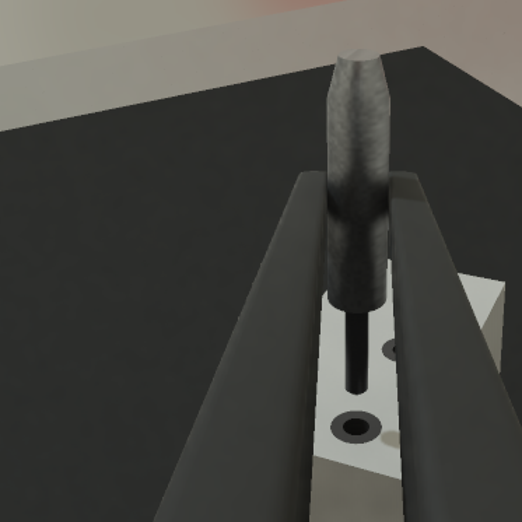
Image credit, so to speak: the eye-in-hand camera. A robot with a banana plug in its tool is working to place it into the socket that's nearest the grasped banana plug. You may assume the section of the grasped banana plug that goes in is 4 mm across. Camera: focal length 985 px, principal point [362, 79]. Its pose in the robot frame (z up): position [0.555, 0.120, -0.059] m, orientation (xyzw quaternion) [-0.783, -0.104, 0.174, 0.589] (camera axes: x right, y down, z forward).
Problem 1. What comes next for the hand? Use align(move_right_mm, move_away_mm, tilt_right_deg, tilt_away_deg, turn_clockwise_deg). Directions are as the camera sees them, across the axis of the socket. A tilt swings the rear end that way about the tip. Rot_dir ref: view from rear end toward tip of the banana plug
align(0.0, 0.0, 0, 0, 0)

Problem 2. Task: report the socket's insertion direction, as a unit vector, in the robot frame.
[-0.17, 0.00, -0.99]

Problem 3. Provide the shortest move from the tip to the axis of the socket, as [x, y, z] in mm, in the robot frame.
[0.0, 0.0, 0.0]

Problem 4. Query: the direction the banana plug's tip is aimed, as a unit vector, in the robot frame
[-0.17, 0.00, -0.99]

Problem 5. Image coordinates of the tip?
[356, 390]

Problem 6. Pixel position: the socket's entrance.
[356, 426]

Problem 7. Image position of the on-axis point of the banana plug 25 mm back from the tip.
[357, 259]

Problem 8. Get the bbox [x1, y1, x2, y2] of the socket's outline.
[342, 418, 369, 435]

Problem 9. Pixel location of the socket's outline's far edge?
[356, 418]

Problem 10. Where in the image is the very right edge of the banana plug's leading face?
[364, 390]

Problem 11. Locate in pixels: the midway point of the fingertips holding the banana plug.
[358, 180]

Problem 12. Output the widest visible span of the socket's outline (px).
27

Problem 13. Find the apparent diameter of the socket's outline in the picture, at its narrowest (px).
17

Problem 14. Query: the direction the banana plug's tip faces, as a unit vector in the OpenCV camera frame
[-0.01, 0.95, 0.31]

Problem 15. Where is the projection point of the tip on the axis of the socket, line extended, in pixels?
[356, 390]

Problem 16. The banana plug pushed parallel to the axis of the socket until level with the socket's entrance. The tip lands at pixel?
[356, 426]
